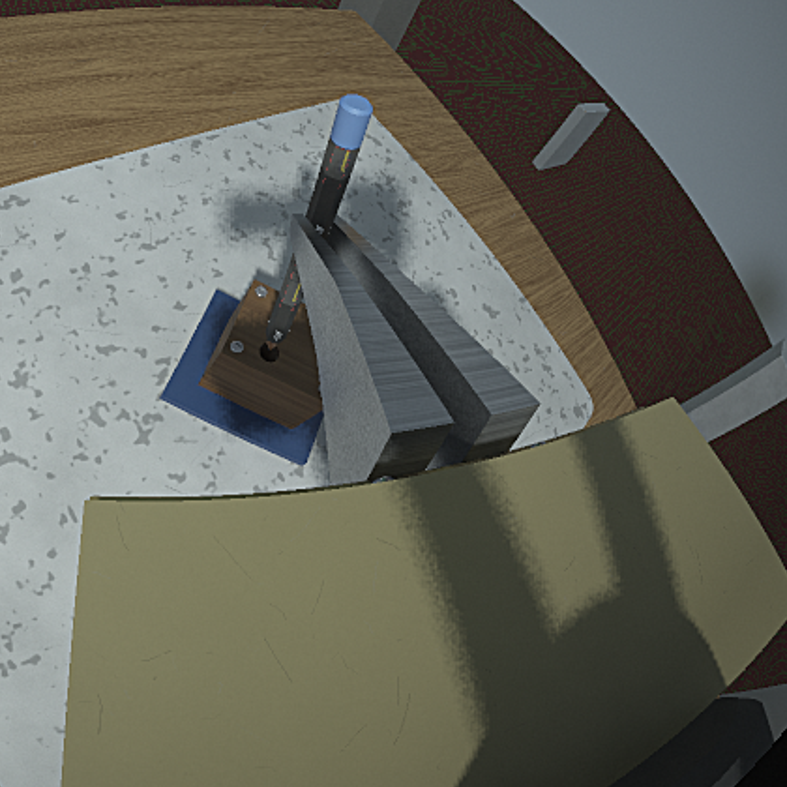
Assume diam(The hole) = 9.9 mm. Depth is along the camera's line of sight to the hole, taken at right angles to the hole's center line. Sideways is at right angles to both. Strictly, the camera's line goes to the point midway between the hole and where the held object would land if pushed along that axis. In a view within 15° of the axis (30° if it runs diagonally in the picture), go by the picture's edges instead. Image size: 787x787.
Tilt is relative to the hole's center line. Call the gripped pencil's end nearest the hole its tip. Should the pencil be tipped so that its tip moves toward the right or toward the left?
Its tip should move toward the left.
